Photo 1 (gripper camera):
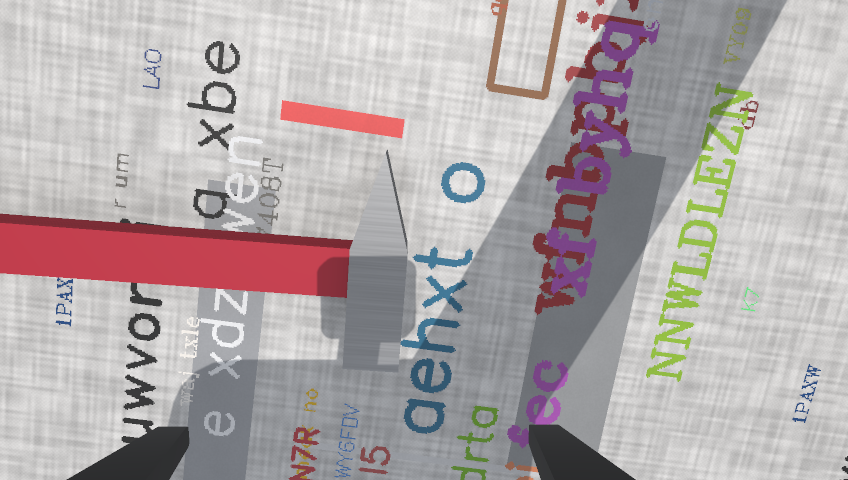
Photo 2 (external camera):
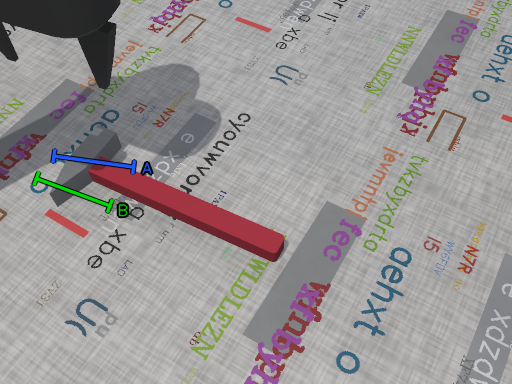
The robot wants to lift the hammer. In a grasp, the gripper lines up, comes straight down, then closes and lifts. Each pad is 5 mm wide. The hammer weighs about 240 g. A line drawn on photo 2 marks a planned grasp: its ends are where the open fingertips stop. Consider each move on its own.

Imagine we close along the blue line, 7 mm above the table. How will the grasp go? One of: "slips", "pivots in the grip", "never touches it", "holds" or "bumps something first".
holds

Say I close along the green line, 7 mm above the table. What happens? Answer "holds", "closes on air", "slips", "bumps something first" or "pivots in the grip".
holds

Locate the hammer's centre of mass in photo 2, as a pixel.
(100, 166)
